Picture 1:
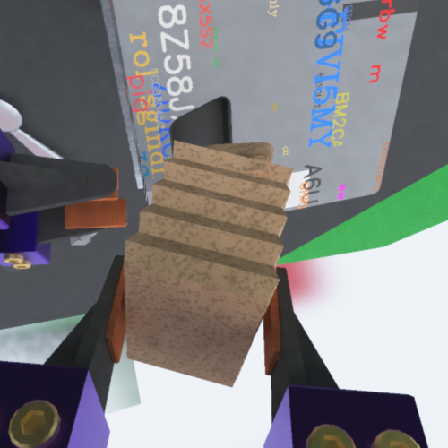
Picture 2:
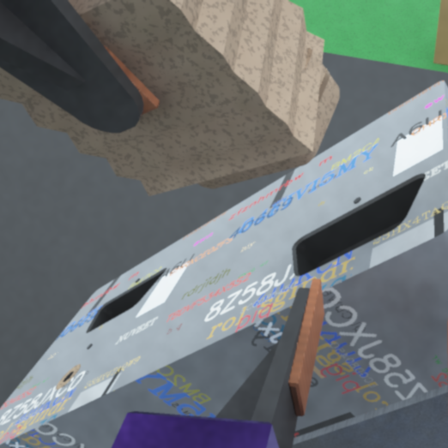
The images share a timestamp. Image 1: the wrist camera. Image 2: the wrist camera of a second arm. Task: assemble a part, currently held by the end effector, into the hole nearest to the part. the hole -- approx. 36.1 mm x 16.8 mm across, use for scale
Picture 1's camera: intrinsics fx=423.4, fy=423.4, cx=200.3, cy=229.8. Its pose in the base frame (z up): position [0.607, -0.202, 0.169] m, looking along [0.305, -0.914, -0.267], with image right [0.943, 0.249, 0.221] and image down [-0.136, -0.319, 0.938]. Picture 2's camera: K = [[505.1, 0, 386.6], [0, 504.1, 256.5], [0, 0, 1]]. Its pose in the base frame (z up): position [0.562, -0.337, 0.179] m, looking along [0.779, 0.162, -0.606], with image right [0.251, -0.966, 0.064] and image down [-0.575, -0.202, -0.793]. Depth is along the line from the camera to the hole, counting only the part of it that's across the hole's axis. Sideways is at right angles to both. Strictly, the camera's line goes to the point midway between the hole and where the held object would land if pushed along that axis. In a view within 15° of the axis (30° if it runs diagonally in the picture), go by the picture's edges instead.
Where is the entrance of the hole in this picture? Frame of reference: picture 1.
[203, 161]

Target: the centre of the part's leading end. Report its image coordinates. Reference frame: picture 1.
[226, 193]

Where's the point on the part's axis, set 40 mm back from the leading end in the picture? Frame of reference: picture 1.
[186, 333]

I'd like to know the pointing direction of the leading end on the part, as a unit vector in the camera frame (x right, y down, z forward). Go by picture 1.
[0.23, -0.70, 0.68]

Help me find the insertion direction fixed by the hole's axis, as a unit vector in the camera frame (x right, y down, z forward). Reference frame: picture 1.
[-0.22, -0.58, 0.79]

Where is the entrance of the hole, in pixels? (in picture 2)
[351, 229]

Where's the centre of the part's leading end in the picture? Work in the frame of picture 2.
[262, 144]

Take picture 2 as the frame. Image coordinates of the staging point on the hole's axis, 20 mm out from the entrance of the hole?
[293, 157]

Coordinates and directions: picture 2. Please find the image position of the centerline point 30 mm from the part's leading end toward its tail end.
[139, 27]

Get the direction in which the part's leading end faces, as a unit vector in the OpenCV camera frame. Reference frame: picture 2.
[0.41, 0.40, 0.82]

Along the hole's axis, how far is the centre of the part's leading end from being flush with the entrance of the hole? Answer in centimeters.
2.52 cm

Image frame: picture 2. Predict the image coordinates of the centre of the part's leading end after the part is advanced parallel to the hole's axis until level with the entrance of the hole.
[338, 235]

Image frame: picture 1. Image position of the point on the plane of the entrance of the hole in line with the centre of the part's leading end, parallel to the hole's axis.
[203, 149]

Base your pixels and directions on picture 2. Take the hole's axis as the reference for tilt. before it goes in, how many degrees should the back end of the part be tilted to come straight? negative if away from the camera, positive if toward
-27°

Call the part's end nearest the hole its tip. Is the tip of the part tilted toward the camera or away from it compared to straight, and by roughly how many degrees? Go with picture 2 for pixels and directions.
Away from the camera, 27°

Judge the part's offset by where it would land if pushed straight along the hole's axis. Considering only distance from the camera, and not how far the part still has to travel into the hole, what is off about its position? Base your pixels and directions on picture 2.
It is too far from the camera

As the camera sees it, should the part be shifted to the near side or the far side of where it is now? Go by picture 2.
the near side

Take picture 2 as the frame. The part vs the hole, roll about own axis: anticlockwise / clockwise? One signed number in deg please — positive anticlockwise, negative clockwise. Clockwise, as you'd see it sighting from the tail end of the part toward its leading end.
-11

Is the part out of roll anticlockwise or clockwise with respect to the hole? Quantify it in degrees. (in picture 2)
clockwise, 11 degrees

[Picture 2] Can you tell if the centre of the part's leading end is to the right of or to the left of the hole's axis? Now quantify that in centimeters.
left, 0.31 cm

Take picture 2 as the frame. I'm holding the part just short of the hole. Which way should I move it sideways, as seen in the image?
Right.

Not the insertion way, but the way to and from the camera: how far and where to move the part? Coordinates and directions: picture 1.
3.4 mm farther from the camera

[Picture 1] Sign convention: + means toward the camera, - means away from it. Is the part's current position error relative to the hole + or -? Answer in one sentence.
The error is +.
